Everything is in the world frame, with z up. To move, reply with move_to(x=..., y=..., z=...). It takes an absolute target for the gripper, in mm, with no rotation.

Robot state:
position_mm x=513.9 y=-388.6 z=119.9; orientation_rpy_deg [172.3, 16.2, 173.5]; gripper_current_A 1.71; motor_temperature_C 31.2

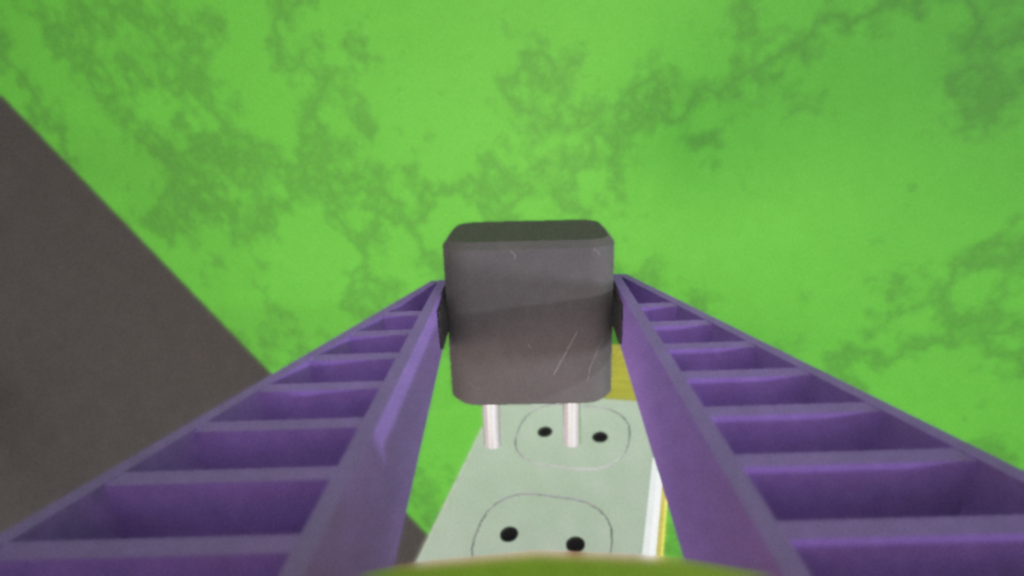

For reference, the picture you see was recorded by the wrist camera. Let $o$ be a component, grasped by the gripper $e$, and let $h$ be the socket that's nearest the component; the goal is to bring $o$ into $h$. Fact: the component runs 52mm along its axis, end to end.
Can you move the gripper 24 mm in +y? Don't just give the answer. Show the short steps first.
Now at x=513.9 y=-388.6 z=119.9
Move by x=0.0 y=24.0 z=0.0
x: 513.9 + 0.0 = 513.9
y: -388.6 + 24.0 = -364.6
z: 119.9 + 0.0 = 119.9
=> move_to(x=513.9, y=-364.6, z=119.9)
